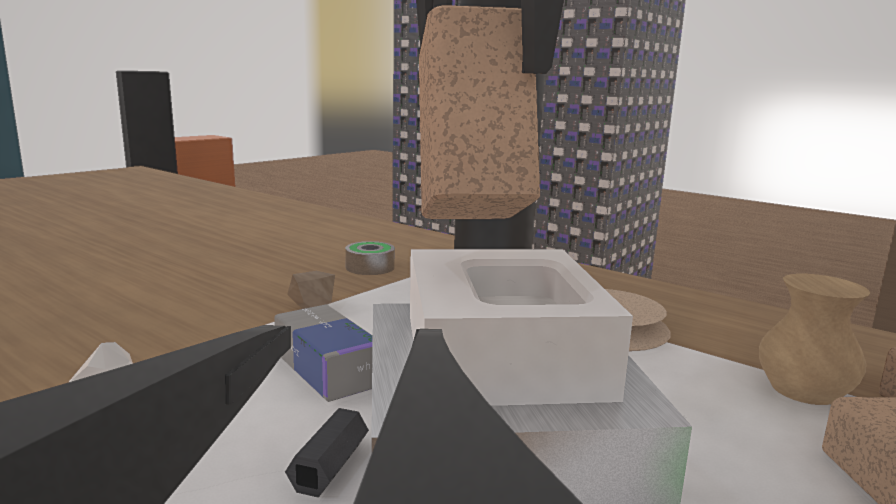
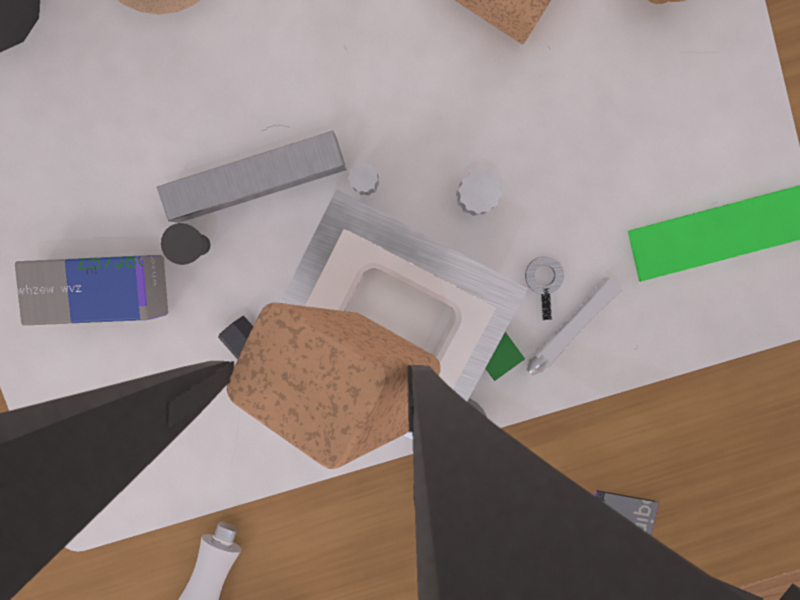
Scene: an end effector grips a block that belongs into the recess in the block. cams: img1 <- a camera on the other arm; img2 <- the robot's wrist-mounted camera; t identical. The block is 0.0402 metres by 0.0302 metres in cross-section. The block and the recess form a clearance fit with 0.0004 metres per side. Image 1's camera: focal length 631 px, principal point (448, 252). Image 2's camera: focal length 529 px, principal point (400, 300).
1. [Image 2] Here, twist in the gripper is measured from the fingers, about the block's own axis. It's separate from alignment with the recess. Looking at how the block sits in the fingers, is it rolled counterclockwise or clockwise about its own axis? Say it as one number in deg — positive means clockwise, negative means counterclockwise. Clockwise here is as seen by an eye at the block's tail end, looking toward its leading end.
+27
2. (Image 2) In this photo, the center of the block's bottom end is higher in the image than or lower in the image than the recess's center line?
Lower
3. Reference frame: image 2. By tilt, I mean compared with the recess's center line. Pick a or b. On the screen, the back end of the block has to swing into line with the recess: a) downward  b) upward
a
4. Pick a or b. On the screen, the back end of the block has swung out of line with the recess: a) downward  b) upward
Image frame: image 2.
b
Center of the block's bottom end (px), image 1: (476, 209)
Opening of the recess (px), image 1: (522, 279)
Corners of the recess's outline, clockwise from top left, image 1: (464, 260), (553, 260), (591, 301), (484, 302)
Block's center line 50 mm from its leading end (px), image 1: (472, 47)
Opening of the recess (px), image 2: (396, 322)
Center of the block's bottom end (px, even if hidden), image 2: (377, 372)
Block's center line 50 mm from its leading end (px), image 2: (306, 382)
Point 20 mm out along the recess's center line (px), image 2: (395, 330)
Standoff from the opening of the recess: 22 mm
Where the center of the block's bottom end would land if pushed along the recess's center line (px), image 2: (380, 359)
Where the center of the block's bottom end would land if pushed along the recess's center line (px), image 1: (473, 280)
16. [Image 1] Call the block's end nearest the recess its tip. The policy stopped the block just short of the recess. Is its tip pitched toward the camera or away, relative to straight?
Its tip is pitched toward the camera.
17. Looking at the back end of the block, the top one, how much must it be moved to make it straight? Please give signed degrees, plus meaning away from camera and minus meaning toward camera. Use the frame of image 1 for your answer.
-21°
